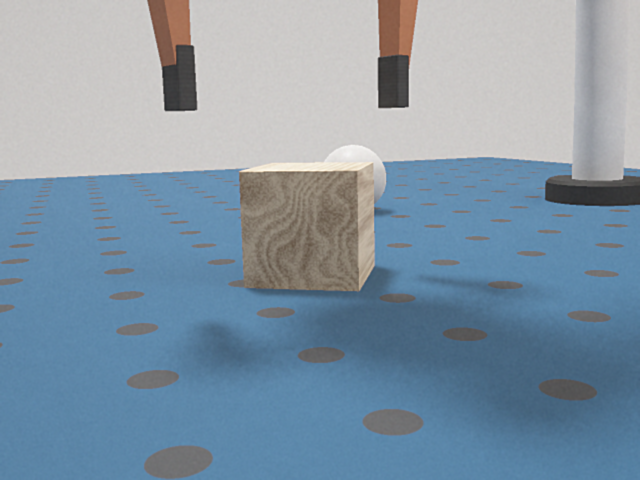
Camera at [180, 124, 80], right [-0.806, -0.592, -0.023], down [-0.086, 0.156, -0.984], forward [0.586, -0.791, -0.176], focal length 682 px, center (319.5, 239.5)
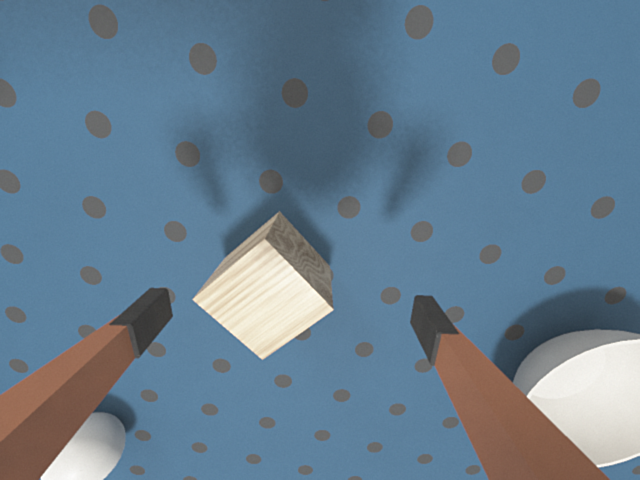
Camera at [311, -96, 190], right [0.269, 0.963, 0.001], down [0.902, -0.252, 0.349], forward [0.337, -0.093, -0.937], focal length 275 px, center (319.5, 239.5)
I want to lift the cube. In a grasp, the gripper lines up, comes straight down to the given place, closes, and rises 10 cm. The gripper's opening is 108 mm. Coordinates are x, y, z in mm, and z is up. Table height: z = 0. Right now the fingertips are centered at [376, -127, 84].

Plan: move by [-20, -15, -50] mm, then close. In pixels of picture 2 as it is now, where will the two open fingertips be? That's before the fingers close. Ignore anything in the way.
[175, 233] and [355, 238]

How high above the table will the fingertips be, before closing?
34 mm

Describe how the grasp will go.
It slips out as the fingers close.
